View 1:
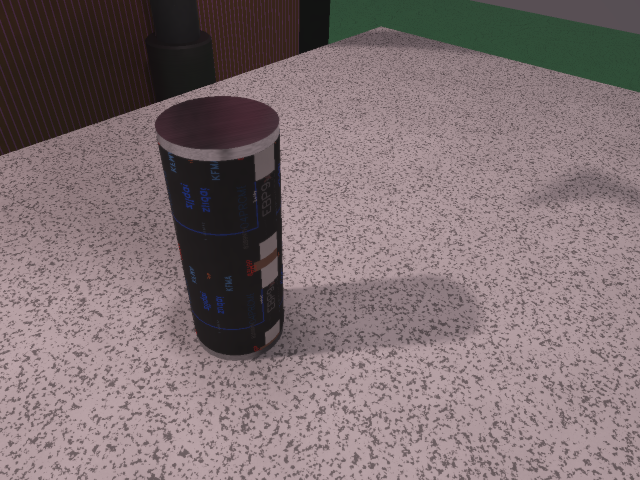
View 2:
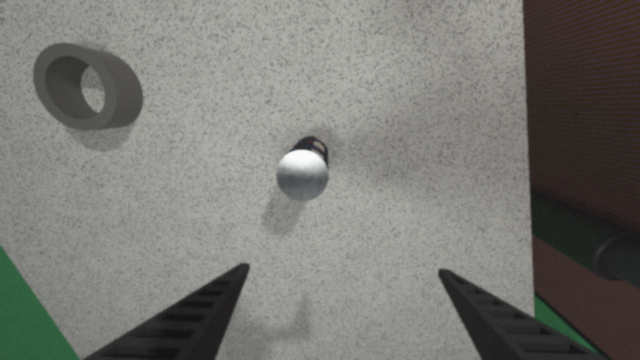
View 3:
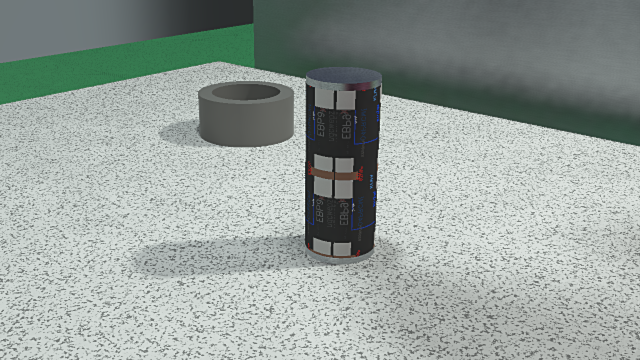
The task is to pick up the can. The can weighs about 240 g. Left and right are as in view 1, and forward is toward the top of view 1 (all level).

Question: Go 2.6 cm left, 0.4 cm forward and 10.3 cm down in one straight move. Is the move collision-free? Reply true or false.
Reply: true
